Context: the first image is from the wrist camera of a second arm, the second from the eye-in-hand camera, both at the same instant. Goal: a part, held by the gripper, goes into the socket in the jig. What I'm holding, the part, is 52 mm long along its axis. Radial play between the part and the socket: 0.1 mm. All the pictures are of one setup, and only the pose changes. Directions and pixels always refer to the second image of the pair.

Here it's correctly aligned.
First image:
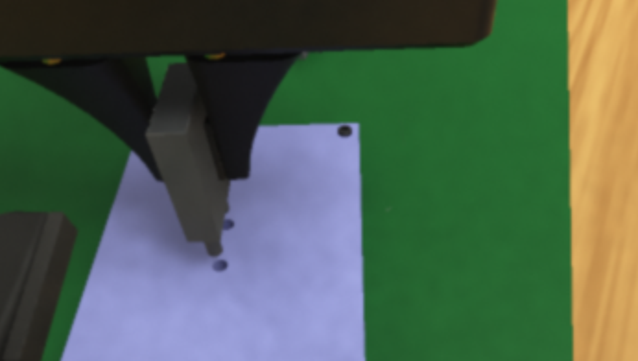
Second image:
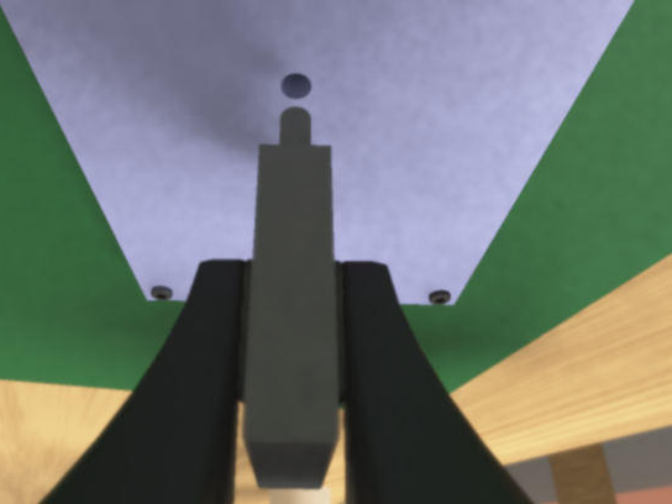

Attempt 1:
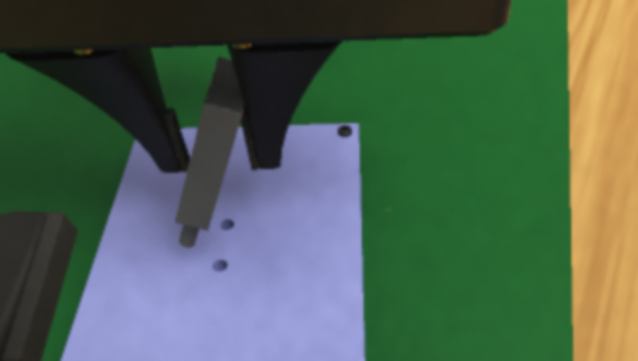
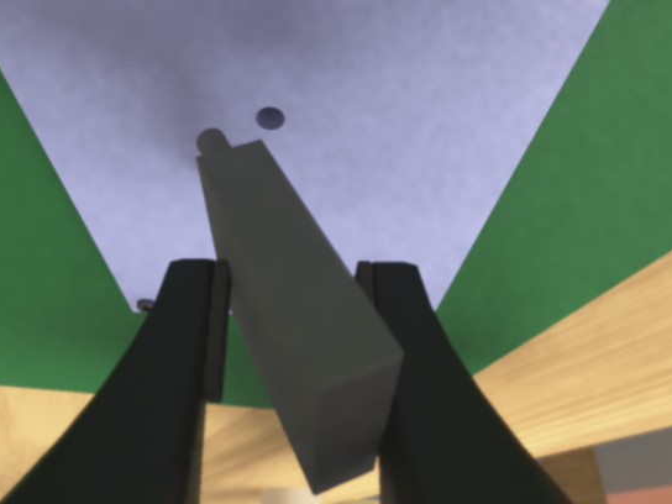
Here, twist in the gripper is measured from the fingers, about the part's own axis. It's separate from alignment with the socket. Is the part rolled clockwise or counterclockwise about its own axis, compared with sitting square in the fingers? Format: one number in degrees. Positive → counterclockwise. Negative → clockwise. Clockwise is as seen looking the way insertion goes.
2
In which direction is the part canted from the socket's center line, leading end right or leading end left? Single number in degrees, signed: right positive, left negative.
-22
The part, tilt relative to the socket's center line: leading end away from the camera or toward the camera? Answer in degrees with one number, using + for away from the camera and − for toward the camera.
14
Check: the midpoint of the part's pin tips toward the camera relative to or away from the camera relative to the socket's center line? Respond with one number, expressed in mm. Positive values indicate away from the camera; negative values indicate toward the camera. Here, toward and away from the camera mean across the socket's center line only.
0

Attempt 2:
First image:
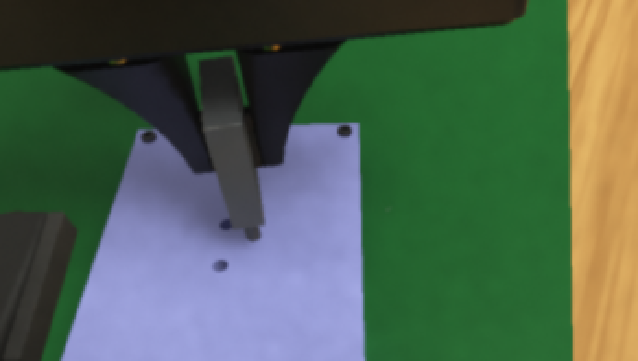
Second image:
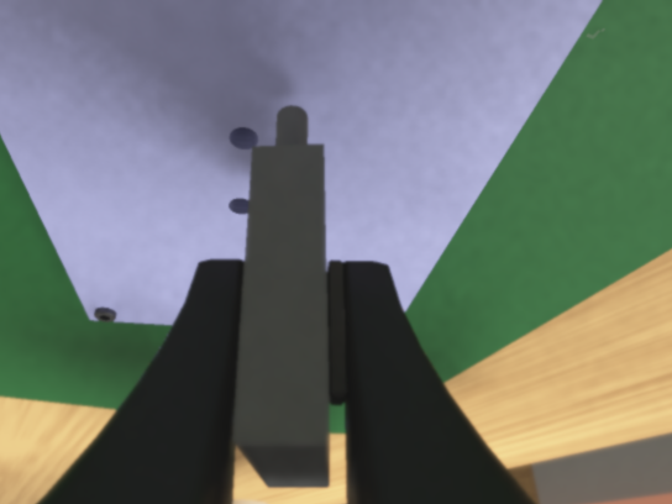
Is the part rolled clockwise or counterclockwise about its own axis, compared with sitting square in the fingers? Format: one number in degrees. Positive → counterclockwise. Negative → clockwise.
4
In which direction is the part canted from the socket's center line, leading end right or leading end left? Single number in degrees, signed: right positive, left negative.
0
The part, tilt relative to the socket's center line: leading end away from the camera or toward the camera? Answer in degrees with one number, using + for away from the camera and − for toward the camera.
-2
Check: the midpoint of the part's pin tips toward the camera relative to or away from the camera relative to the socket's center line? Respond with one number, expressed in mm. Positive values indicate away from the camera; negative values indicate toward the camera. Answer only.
-9

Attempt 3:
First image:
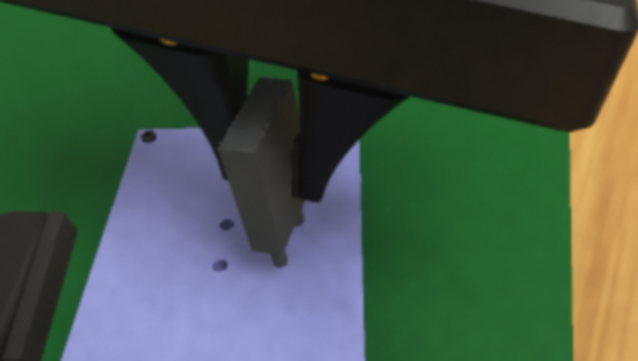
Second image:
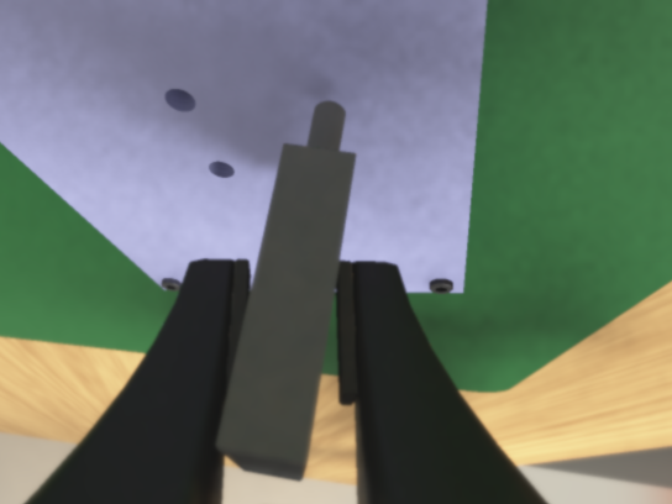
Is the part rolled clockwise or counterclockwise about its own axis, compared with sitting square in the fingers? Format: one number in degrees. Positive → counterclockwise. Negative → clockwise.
0
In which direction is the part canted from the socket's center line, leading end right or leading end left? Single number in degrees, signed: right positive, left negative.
3
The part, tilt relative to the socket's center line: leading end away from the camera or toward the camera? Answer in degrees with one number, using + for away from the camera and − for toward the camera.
-1
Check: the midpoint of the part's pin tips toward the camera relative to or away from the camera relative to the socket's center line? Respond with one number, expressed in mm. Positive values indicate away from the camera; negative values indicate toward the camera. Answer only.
-8
